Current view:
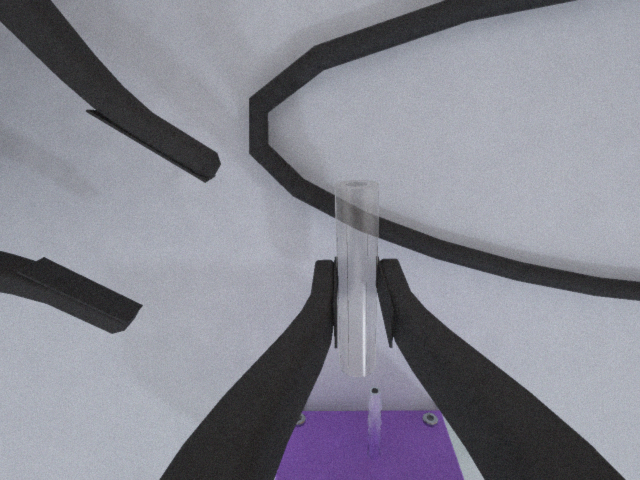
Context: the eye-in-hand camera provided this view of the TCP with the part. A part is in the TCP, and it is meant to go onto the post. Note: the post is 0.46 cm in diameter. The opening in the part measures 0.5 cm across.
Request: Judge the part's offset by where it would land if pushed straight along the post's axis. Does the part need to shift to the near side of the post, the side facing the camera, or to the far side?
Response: far
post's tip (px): [375, 390]
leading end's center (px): [357, 364]
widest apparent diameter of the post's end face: 12 px
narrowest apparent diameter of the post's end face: 8 px
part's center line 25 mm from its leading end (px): [357, 286]
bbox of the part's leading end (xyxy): [339, 353, 375, 377]
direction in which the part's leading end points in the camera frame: [0.04, 0.93, 0.36]
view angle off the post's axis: 46°
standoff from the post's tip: 16 mm
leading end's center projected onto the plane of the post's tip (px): [357, 407]
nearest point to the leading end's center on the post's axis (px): [375, 349]
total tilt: 0°
